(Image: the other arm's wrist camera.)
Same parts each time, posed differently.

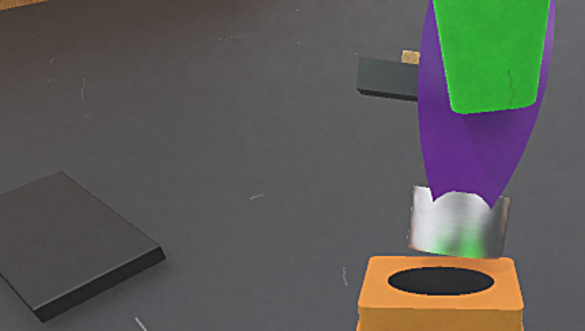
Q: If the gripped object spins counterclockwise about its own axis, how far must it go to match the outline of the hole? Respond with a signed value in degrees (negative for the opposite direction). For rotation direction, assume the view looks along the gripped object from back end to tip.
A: 0

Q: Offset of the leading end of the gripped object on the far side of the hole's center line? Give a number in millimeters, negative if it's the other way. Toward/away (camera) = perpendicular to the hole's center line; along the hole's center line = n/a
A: 4

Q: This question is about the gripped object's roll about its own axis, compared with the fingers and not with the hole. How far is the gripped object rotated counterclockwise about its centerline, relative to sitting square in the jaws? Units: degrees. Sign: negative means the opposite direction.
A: -5

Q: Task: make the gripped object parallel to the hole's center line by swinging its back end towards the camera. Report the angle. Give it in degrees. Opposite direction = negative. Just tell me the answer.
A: 18

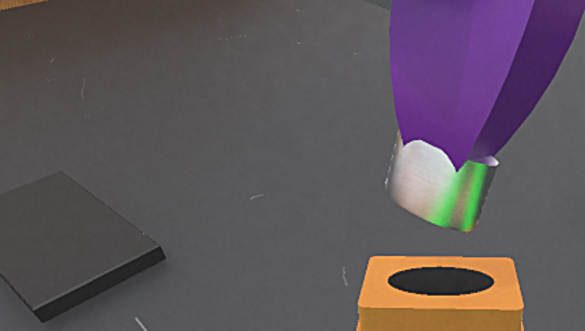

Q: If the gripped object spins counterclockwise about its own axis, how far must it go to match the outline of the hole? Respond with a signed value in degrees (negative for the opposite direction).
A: 34

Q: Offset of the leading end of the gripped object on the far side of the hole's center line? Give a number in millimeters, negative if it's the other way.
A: -2

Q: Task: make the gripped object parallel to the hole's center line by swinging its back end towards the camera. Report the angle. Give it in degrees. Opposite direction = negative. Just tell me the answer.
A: 0

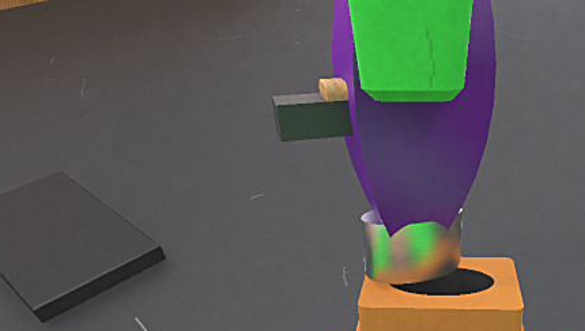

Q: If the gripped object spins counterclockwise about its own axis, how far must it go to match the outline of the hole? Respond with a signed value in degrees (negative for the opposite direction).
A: -20

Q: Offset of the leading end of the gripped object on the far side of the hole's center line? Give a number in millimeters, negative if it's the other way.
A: 1

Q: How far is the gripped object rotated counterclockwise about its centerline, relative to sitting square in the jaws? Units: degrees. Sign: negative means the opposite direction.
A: 20

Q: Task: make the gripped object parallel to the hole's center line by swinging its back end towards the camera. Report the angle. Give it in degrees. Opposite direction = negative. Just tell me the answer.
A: 0

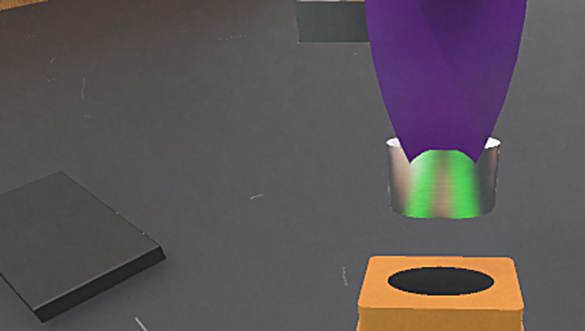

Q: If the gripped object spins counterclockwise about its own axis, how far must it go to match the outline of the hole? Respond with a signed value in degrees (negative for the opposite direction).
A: 0

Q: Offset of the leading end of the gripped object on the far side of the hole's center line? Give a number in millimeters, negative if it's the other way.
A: 0

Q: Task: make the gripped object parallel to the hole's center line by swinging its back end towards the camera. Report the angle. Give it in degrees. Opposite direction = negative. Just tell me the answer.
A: 0

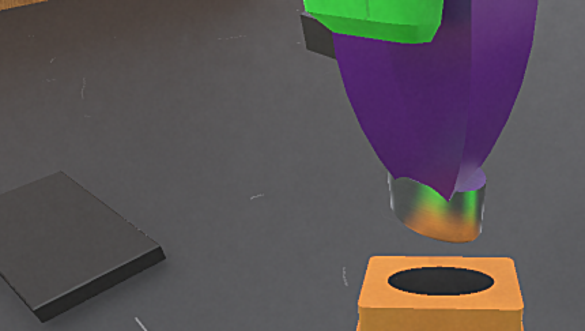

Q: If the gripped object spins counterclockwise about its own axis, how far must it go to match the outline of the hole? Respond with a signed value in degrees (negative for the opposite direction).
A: 33

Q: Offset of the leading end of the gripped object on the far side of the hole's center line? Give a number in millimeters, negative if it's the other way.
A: 1

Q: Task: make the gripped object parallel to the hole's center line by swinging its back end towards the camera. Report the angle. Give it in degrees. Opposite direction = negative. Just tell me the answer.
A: -20

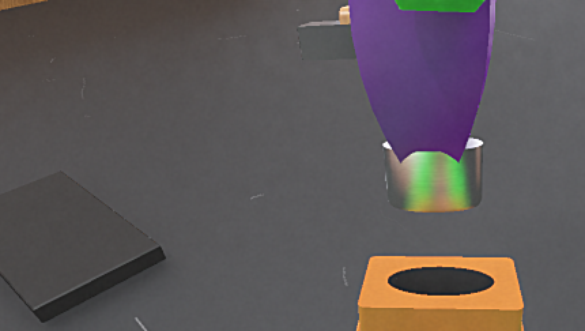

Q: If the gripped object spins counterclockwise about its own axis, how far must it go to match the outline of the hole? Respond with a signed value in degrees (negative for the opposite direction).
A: 7

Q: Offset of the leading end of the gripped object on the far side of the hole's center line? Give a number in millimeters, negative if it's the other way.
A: 9

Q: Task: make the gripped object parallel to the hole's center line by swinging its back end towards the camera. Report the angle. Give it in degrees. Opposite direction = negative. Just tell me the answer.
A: -1

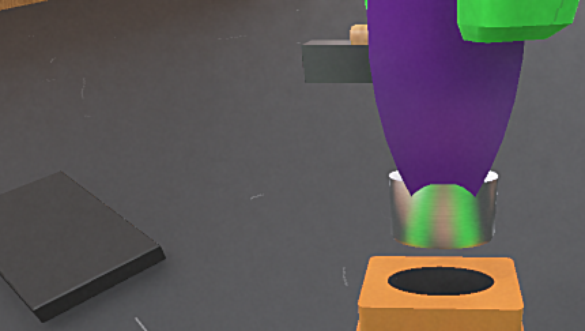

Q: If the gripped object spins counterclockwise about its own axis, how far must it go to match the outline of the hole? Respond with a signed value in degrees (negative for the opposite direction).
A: 0

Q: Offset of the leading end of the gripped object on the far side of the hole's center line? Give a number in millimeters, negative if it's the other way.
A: 0

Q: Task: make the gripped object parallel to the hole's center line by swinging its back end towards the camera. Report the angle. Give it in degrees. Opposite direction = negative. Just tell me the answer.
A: 0

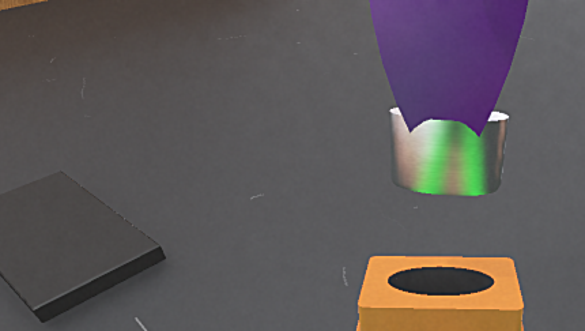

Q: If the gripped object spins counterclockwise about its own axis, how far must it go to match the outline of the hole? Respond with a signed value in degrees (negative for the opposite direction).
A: 7

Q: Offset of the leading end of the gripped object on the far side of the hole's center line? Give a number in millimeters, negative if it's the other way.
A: -2

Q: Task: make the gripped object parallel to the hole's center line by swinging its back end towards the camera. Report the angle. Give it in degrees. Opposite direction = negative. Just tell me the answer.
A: 0
